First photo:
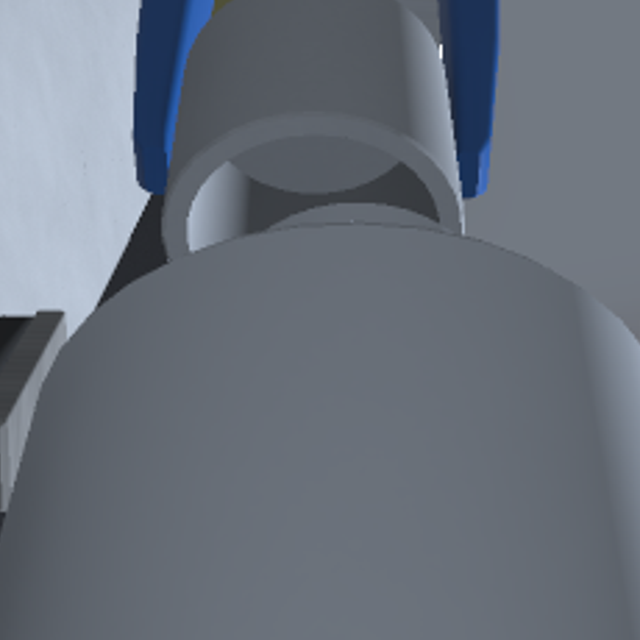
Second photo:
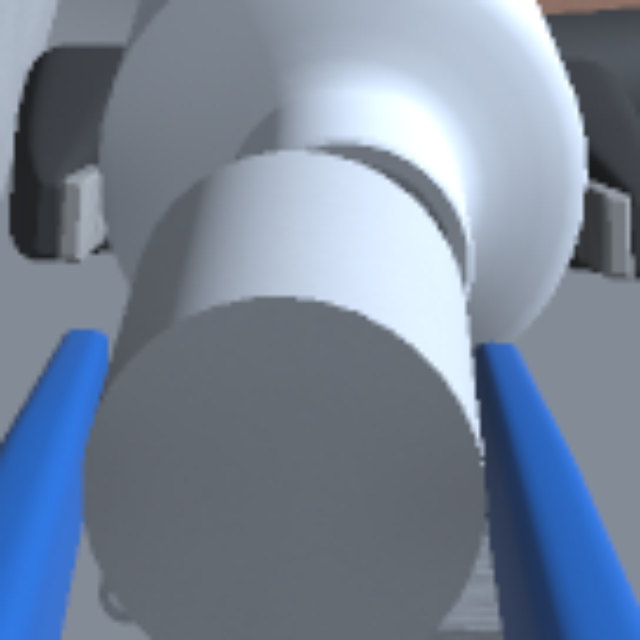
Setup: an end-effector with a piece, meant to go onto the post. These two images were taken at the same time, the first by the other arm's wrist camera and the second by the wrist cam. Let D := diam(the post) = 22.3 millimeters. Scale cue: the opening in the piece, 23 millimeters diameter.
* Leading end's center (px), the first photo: (314, 234)
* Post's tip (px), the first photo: (358, 296)
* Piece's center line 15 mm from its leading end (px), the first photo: (315, 134)
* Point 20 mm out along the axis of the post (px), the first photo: (360, 152)
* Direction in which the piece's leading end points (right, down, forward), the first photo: [0.06, 0.56, -0.82]
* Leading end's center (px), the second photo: (297, 313)
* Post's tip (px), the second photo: (345, 263)
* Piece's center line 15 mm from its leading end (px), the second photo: (288, 424)
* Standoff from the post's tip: 0.0074 m
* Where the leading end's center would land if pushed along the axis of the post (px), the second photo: (298, 267)
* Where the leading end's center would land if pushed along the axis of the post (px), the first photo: (310, 292)
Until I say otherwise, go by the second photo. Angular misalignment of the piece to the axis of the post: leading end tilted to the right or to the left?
Right
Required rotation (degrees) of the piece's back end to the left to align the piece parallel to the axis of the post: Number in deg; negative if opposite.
-2
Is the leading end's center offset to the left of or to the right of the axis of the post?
Left
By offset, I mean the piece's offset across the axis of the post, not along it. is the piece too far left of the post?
yes
